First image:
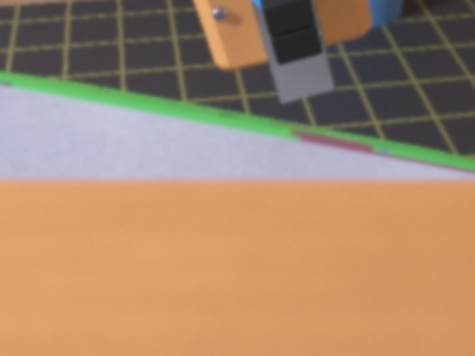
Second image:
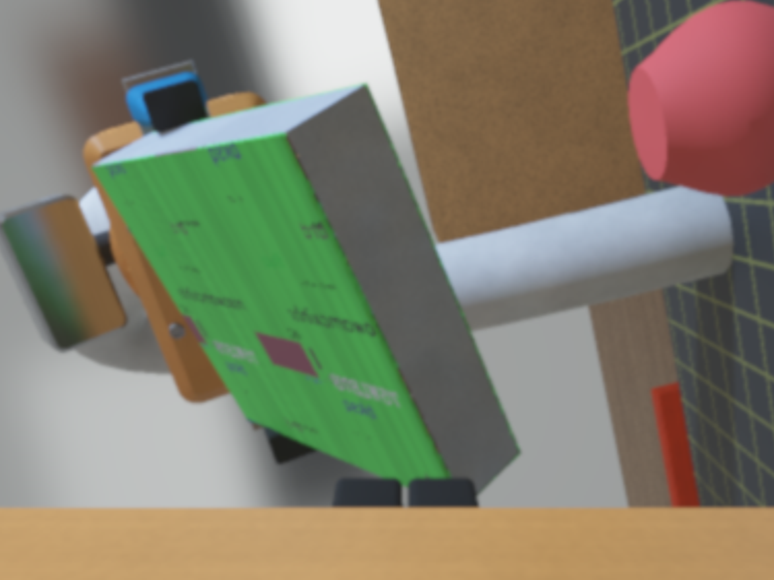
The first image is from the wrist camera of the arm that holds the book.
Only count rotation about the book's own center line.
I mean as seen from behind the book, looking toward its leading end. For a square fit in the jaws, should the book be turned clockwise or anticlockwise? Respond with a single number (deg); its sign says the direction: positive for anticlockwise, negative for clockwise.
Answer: 11
